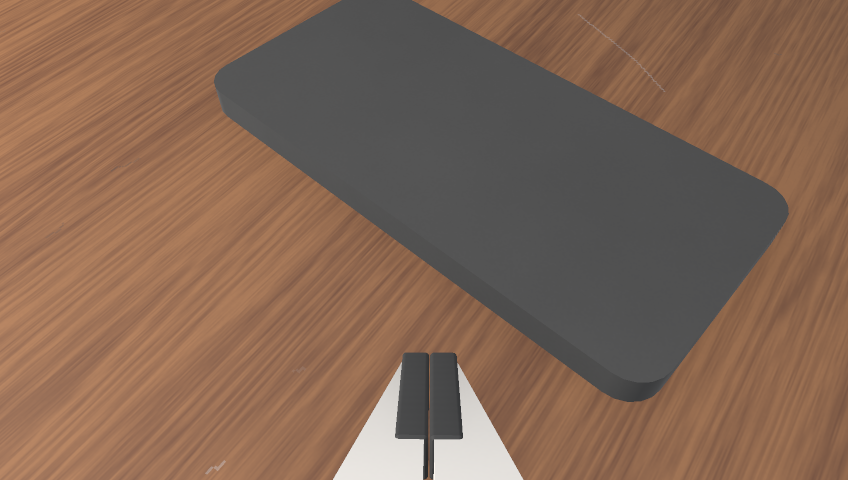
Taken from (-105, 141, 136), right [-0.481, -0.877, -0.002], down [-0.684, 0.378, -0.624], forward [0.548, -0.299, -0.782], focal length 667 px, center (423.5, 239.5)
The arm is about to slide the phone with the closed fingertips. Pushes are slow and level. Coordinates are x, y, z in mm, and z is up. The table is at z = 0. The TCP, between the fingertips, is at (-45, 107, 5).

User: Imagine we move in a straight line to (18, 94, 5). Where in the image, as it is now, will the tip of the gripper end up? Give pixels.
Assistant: (361, 165)

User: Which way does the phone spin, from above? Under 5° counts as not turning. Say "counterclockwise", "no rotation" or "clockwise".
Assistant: clockwise

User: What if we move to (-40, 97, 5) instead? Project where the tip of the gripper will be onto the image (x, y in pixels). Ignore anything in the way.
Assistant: (455, 330)

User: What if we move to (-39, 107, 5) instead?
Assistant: (416, 348)

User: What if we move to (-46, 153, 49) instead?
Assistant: (160, 366)
